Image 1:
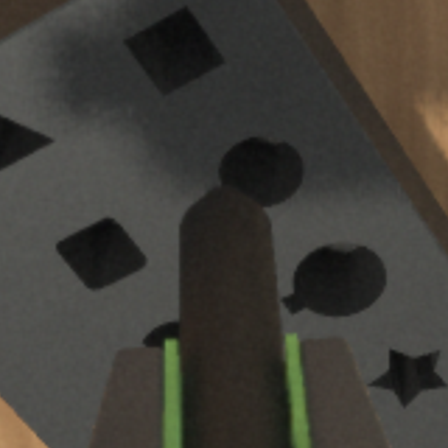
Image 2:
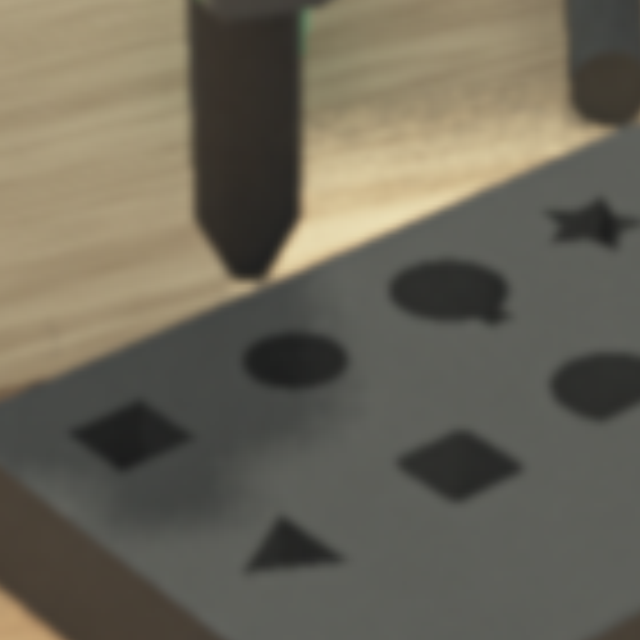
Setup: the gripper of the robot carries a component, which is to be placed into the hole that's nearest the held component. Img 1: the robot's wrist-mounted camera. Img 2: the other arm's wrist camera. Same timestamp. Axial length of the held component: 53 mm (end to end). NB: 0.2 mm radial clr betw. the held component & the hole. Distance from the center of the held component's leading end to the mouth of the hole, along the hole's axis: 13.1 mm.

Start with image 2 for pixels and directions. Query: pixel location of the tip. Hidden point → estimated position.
(249, 272)
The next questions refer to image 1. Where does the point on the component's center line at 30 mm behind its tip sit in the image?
(232, 374)
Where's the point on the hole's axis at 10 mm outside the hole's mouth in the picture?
(265, 219)
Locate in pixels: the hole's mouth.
(261, 172)
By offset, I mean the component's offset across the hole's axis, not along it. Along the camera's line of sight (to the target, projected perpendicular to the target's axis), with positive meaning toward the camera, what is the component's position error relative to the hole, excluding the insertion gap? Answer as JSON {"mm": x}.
{"mm": 5.1}
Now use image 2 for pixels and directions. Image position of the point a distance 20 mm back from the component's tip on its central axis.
(245, 72)
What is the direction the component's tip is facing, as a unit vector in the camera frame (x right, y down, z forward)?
[0.05, 0.78, 0.62]
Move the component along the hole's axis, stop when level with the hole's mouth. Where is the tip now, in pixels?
(252, 392)
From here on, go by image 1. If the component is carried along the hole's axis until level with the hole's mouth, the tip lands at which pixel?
(220, 139)
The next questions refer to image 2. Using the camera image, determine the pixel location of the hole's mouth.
(295, 360)
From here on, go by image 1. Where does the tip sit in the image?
(223, 200)
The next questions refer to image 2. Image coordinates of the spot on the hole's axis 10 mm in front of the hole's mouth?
(294, 269)
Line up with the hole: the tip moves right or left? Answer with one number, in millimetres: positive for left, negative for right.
-4.1
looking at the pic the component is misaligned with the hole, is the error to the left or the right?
to the left
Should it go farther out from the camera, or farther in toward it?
Farther out from the camera, 5.5 mm.
